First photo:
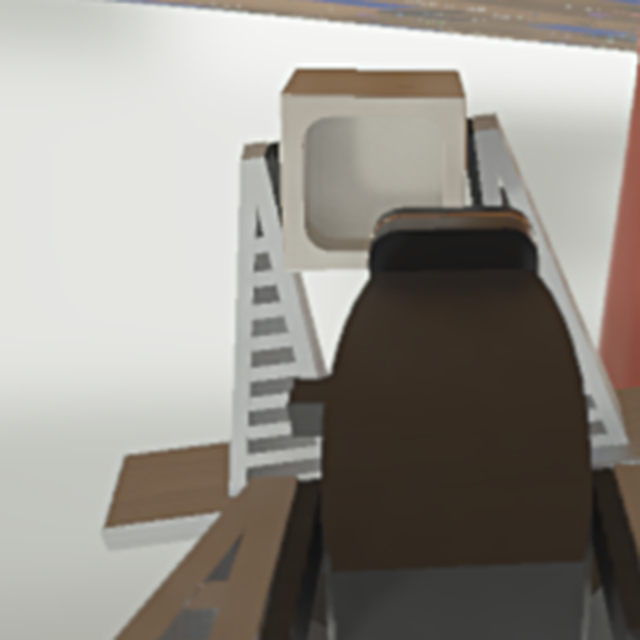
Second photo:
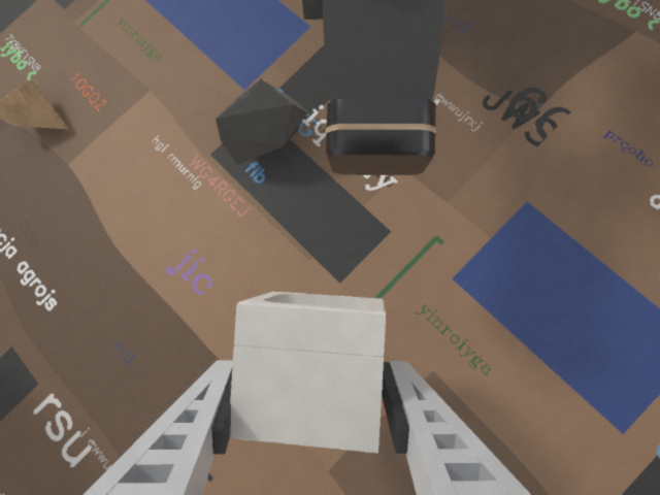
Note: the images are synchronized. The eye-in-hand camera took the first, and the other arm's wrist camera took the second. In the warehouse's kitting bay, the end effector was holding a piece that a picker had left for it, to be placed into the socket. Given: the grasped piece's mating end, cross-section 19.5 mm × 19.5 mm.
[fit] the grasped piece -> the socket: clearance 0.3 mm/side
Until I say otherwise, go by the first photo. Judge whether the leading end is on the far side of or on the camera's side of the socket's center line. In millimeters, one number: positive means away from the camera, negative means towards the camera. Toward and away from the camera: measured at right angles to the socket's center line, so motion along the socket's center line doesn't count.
4.7

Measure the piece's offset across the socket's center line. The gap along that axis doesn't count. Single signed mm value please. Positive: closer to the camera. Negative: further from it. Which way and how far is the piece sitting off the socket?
-4.7

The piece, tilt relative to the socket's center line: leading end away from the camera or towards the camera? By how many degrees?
0°

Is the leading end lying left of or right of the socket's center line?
right

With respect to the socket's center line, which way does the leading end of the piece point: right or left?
right

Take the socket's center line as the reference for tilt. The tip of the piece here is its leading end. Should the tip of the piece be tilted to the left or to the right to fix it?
The tip should be tilted to the left.

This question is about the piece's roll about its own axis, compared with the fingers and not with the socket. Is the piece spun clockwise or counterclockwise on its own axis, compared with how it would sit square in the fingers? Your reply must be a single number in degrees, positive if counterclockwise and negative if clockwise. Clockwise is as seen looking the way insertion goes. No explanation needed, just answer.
0
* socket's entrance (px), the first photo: [374, 185]
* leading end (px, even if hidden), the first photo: [454, 279]
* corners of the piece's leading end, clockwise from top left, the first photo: [375, 209], [529, 206], [529, 347], [380, 351]
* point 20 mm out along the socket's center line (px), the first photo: [369, 227]
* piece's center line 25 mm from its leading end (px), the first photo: [455, 366]
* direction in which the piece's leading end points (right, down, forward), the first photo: [-0.08, -0.27, 0.96]
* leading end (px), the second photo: [378, 166]
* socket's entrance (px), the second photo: [319, 300]
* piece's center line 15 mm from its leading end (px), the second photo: [380, 89]
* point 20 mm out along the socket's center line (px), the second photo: [325, 202]
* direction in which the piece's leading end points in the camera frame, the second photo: [-0.02, 1.00, -0.02]
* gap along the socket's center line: 27.0 mm
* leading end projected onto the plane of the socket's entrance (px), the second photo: [370, 305]
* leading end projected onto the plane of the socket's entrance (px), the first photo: [447, 215]

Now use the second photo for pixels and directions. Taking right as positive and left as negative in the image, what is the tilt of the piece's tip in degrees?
2°

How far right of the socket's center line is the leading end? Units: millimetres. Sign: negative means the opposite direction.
10.2

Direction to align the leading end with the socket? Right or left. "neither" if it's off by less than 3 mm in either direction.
left
